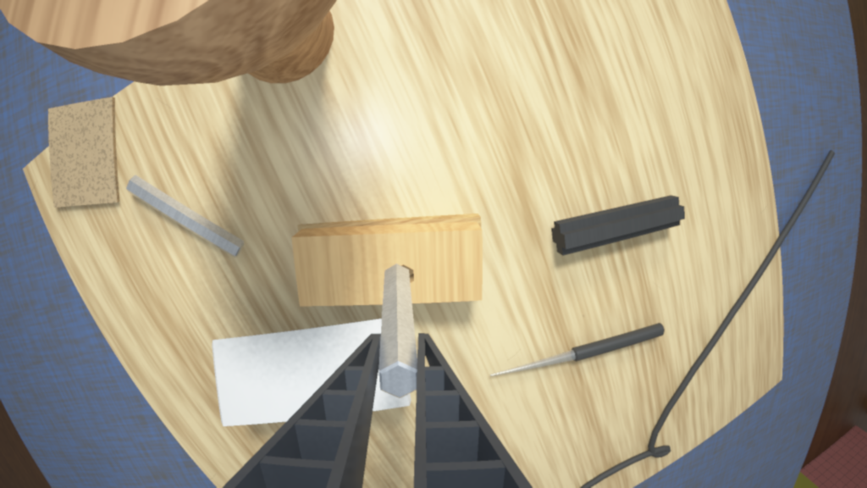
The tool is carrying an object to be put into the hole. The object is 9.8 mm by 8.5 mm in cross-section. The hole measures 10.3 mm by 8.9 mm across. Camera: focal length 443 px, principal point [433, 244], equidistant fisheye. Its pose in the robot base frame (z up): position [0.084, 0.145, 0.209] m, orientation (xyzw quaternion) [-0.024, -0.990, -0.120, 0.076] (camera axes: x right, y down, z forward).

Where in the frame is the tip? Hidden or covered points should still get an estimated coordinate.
[396, 276]

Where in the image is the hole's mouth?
[403, 275]

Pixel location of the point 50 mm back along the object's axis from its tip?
[398, 343]

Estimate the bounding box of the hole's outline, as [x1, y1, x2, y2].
[393, 265, 414, 286]

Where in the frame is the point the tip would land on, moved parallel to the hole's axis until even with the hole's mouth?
[400, 250]

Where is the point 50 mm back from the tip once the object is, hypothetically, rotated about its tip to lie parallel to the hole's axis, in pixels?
[388, 338]

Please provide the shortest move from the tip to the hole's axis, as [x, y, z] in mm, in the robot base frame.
[-0.9, 11.4, 0.1]

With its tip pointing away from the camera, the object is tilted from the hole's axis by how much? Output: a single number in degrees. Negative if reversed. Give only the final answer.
-1.5

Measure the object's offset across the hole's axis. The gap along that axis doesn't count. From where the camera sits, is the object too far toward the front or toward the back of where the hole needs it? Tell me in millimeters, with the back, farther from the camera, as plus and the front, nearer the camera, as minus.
-11.1 mm

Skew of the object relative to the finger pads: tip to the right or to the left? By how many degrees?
left, 3.4°

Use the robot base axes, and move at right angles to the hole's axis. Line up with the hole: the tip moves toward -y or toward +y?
+y

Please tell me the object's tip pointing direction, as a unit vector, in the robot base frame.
[-0.08, -0.03, -1.00]

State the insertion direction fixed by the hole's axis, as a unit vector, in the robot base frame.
[-0.12, 0.00, -0.99]

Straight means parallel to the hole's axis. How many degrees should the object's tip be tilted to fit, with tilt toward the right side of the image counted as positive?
2.9°

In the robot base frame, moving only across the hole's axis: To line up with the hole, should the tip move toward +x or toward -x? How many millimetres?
-x, 0.9 mm
